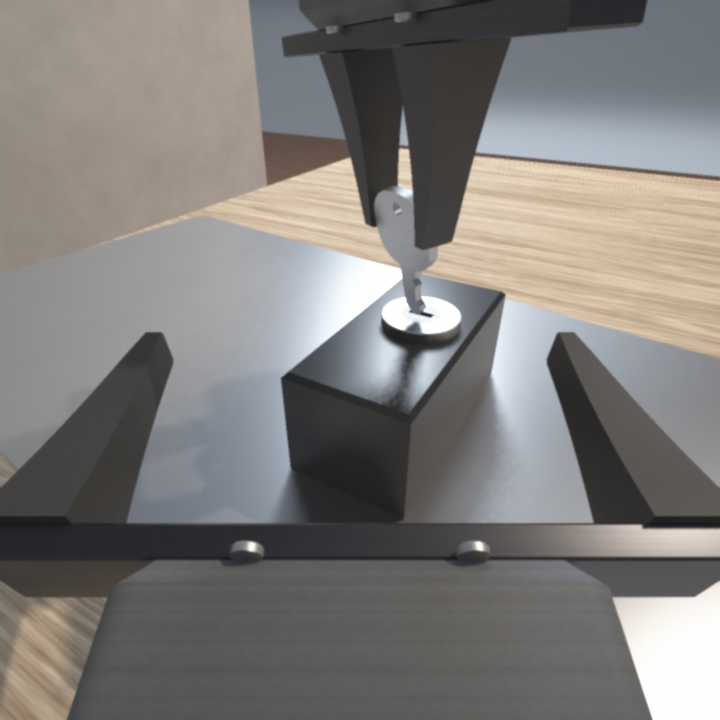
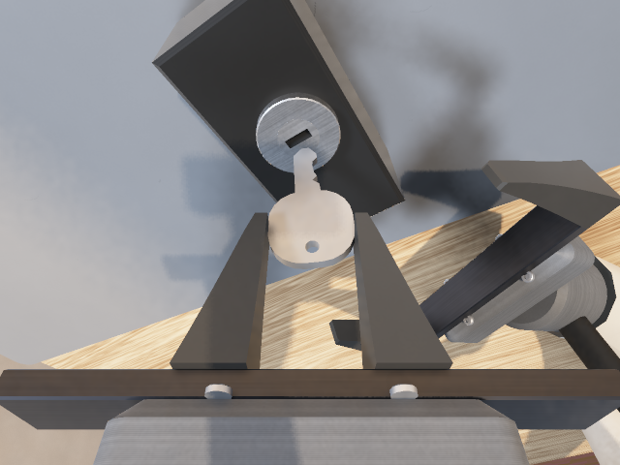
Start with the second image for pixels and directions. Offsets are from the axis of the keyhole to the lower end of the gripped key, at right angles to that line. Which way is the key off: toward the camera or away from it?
Away from the camera, 3.4 mm.

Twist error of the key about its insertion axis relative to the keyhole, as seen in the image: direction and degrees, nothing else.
clockwise 26°

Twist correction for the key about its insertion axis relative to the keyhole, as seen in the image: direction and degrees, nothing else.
counterclockwise 26°

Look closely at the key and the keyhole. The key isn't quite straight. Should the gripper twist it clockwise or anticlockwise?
anticlockwise

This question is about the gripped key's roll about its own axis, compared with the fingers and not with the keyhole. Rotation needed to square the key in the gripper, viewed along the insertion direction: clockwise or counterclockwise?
Clockwise

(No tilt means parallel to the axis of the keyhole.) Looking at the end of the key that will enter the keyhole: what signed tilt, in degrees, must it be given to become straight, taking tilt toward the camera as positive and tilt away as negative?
-13°

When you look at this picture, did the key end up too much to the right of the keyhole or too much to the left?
right

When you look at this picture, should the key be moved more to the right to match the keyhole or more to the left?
left
